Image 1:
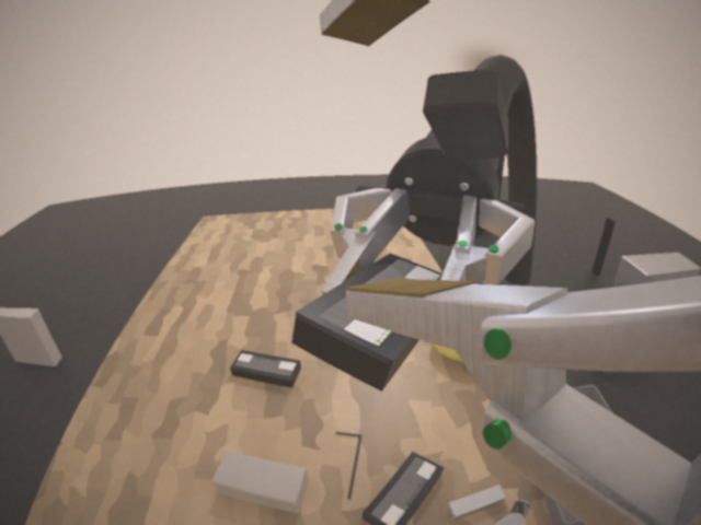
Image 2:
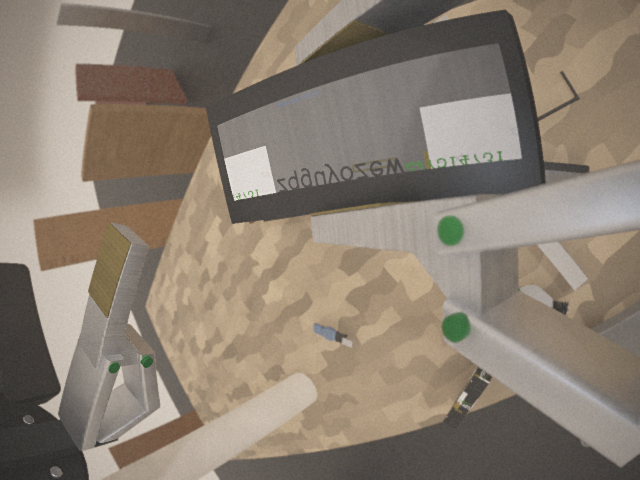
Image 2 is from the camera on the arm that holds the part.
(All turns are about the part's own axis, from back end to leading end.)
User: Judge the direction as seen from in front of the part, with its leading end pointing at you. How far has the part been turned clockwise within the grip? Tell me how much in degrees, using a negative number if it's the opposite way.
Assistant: 12

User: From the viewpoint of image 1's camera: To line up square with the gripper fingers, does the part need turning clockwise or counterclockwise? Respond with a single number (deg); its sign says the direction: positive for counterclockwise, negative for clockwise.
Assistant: 12

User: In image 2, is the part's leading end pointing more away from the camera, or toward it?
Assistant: away

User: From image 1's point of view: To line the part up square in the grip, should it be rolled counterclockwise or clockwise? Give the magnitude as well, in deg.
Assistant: counterclockwise, 12°
